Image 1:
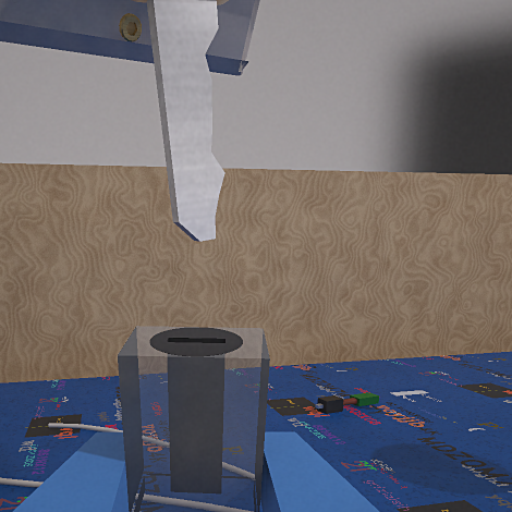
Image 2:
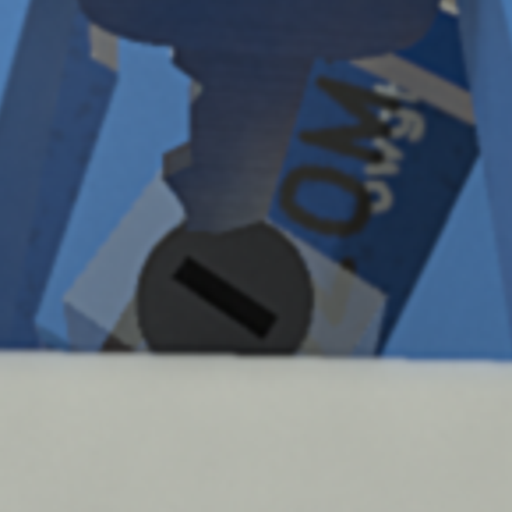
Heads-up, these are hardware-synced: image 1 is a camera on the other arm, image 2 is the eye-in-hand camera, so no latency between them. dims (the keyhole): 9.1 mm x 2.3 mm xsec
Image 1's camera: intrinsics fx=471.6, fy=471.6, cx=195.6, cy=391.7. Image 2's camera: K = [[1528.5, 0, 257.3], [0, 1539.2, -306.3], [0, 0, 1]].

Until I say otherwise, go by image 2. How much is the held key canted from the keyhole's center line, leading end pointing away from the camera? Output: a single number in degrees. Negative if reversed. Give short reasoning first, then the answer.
If it were straight, the held key would be seen about 25° from end-on
It's seen about 23° from end-on
Its back end leans 25 - 23 = 2° closer to the camera, so its leading end points farther from the camera
=> 2
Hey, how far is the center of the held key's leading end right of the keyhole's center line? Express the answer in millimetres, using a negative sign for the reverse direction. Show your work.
Leading end at (203, 218), keyhole at (224, 297)
Gap along the axis ≈ 15.1 mm
Pushed straight in, it lands at (203, 303)
Its miss has a component of 21.3 px left
Scale that way ≈ 12.22 px/mm
Offset = 21.3 / 12.22 = 1.7 mm
=> -1.7
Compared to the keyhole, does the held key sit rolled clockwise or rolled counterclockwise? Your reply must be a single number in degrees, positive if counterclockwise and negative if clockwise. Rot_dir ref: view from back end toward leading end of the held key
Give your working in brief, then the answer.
Across its leading end, its midline runs from (186, 217) to (221, 220)
Matched to the keyhole, that would run from (189, 208) to (217, 229)
So it's rolled about 32° counterclockwise
=> 32
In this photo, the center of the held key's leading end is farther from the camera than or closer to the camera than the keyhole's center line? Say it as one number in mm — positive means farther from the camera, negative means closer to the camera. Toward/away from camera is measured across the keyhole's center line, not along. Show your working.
Image 2: leading end at (203, 218), keyhole at (224, 297)
Image 1: leading end at (204, 239), keyhole at (196, 340)
Let g be the gap along the axis, d the offset away from image 2's camera, and s the offset to the right in image 2
s ≈ -1.7 mm
In image 2 it looks 5.4 mm out along the axis: 0.39 g + 0.92 d + 0.02 s = 5.4
In image 1 it looks 14.8 mm out along the axis: 0.95 g - 0.27 d - 0.15 s = 14.8
Solving: g = 15.2 mm, d = -0.5 mm
=> -0.5
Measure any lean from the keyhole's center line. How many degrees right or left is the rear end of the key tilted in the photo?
5° right.
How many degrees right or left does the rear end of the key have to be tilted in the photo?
5° left.
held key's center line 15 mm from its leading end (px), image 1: (193, 123)
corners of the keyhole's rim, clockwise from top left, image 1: (168, 337), (225, 338), (225, 343), (166, 342)
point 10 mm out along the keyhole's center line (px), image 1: (196, 276)
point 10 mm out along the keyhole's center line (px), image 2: (226, 242)
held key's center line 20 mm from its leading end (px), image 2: (232, 94)
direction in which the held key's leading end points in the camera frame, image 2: [-0.12, 0.66, 0.75]
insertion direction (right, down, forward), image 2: [-0.03, 0.70, 0.72]
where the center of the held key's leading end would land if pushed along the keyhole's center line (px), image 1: (204, 338)
